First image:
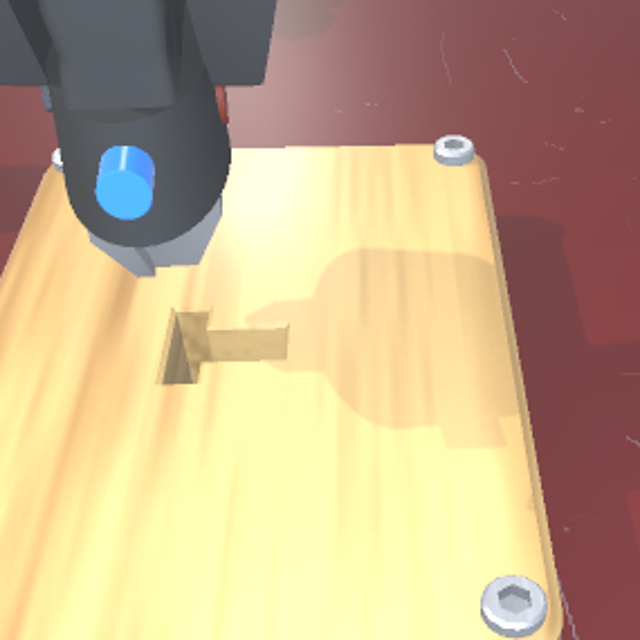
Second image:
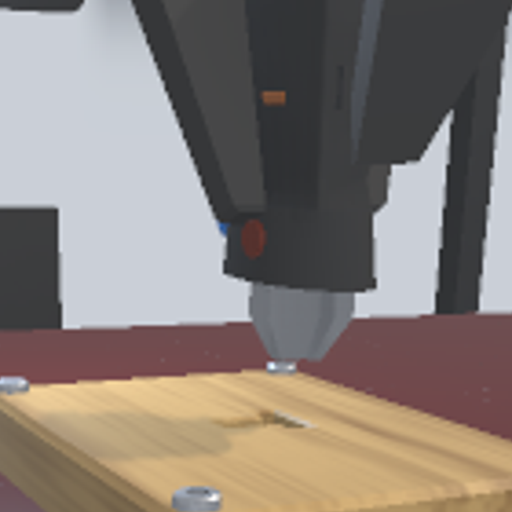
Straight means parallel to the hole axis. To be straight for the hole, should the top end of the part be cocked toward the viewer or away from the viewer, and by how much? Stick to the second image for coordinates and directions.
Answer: Away from the viewer, 2°

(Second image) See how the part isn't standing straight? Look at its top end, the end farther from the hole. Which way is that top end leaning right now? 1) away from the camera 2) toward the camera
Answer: 2

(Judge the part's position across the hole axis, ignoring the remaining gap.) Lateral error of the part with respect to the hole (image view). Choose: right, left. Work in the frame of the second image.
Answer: Right
